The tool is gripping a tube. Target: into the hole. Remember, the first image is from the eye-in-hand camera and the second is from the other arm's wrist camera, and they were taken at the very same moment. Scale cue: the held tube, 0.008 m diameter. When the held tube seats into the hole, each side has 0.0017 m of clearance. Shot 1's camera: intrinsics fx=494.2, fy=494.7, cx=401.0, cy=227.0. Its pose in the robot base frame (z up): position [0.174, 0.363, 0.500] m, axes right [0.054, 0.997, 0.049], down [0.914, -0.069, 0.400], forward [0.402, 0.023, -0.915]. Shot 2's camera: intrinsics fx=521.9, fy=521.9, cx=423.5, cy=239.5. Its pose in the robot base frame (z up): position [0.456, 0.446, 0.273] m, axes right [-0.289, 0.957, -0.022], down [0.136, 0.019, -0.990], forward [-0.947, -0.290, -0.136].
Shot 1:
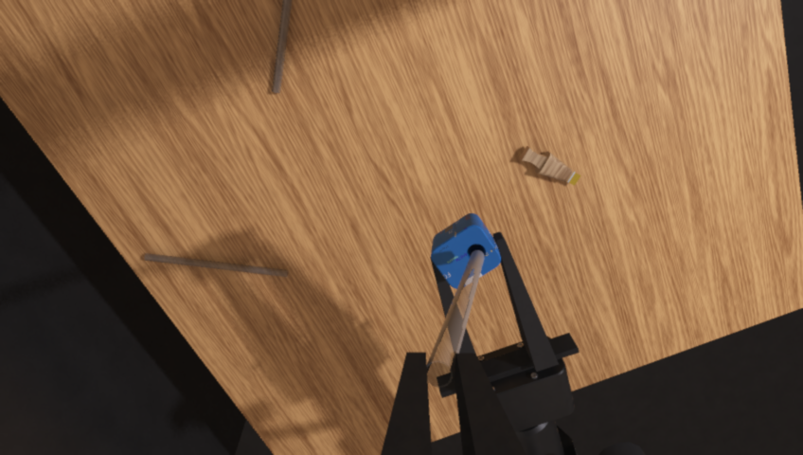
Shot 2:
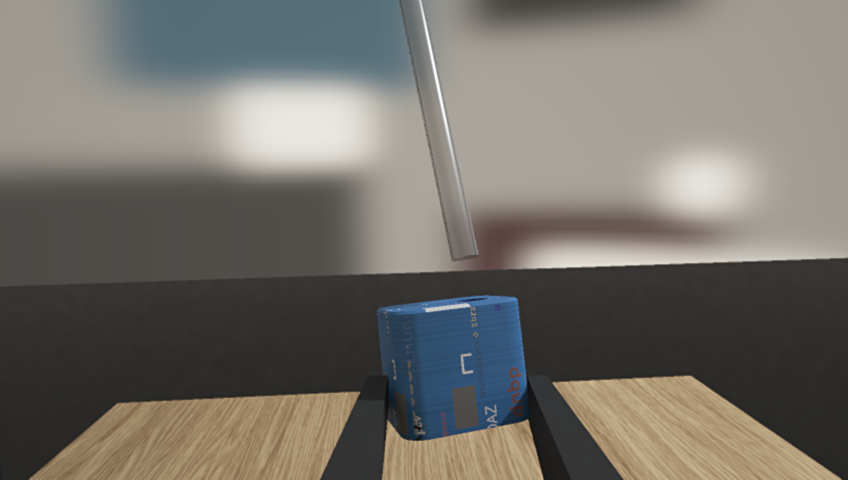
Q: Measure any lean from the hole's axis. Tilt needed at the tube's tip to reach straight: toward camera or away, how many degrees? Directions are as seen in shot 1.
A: Toward, 7°
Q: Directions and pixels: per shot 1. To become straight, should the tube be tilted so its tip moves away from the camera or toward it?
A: It should be tilted so its tip moves toward the camera.
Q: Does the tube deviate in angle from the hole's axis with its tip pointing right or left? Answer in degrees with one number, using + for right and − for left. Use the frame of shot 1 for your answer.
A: 6
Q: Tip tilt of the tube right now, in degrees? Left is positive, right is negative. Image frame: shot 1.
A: -6°
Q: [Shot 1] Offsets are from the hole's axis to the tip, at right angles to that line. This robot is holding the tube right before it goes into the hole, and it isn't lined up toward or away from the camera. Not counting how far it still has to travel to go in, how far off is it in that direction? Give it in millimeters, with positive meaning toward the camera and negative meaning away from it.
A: +1.4 mm
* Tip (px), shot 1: [477, 256]
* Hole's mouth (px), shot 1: [476, 252]
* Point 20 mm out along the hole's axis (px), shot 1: [478, 263]
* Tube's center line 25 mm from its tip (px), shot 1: [474, 267]
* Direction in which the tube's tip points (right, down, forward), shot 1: [0.22, -0.16, 0.96]
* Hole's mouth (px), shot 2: [468, 300]
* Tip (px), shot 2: [465, 258]
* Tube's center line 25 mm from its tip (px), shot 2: [448, 178]
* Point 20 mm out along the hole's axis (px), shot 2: [461, 232]
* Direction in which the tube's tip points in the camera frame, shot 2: [0.19, 0.96, -0.19]
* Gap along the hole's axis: 12.3 mm
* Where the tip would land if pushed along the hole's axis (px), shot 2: [469, 299]
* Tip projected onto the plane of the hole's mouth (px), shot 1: [476, 250]
